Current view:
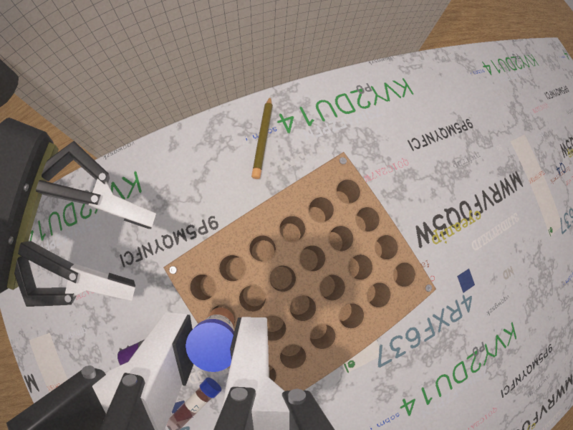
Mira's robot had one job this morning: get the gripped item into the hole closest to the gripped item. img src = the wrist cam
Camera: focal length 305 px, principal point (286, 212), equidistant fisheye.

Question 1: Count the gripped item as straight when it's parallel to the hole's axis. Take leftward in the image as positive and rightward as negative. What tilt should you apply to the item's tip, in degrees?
-5.8°
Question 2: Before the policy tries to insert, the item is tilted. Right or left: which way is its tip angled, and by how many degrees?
Left, 5.8 degrees
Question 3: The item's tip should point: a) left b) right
b
